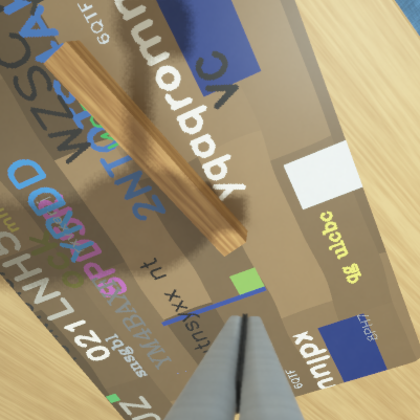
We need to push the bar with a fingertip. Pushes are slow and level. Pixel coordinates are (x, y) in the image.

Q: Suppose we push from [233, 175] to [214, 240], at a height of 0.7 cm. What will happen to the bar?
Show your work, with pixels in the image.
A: In the image, it goes mostly down.
The center of mass is at [157, 157].
The push's line passes right of the center of mass.
Pushing down, right of the center of mass, turns it clockwise.
Answer: It slides, and turns clockwise by about 15° (seen from above).
